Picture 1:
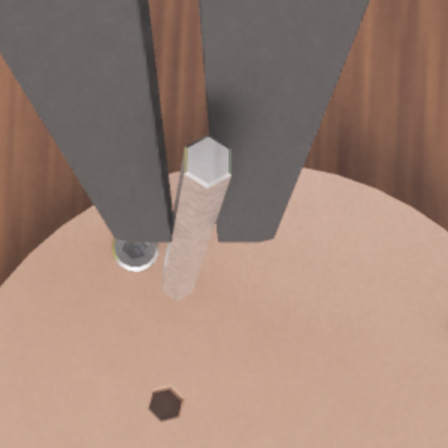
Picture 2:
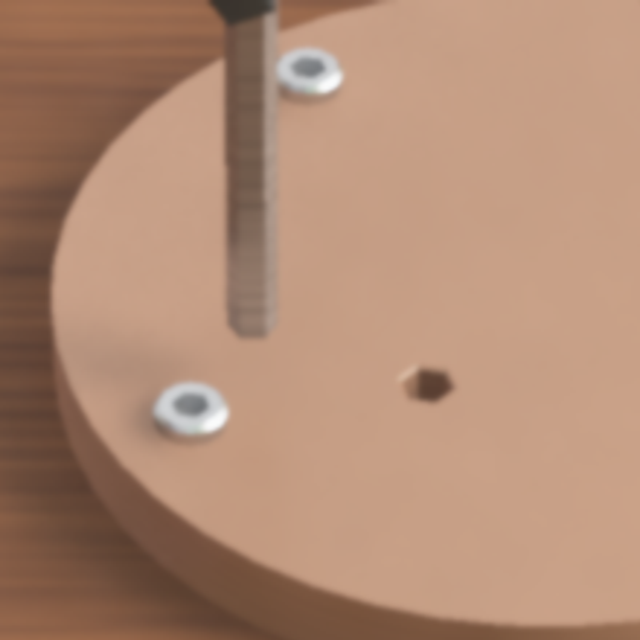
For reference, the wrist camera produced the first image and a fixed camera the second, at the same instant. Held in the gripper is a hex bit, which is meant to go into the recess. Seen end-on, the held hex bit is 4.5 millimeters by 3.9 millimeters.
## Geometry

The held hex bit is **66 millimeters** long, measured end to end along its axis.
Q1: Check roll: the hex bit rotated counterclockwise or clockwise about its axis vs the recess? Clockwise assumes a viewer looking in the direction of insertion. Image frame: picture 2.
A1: Counterclockwise
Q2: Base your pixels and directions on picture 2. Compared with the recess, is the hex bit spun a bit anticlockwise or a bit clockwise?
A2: anticlockwise
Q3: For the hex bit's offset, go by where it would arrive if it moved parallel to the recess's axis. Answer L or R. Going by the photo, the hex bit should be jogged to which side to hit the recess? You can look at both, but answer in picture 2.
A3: R
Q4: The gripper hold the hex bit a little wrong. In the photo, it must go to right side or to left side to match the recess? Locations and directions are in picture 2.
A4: Right side
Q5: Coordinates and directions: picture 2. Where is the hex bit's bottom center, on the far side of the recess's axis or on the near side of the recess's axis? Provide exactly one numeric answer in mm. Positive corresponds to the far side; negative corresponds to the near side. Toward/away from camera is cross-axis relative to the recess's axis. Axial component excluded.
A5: 0.5
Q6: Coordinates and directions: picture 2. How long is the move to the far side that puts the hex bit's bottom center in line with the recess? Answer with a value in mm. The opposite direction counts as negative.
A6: -0.5
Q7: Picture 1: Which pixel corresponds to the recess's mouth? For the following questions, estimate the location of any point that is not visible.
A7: (165, 403)
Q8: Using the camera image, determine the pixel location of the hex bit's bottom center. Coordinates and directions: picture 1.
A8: (177, 283)
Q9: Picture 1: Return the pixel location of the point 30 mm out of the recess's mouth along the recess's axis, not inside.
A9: (174, 385)
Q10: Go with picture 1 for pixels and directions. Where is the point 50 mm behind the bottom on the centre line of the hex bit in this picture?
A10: (197, 201)
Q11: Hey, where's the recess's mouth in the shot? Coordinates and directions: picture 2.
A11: (426, 383)
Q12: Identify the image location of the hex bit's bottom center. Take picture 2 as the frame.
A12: (252, 326)
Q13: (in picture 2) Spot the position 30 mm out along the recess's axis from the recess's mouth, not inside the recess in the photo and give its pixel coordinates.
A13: (434, 111)
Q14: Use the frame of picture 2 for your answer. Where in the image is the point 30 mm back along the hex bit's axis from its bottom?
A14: (250, 48)
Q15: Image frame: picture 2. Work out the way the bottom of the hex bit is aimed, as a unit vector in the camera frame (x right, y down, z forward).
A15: [-0.01, 0.68, 0.73]
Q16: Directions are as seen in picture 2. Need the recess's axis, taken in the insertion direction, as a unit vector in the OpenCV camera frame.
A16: [-0.01, 0.68, 0.73]
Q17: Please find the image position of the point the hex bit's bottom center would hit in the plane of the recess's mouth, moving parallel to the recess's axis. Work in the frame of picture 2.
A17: (252, 378)
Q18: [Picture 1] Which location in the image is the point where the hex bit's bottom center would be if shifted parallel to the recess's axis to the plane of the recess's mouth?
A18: (175, 290)
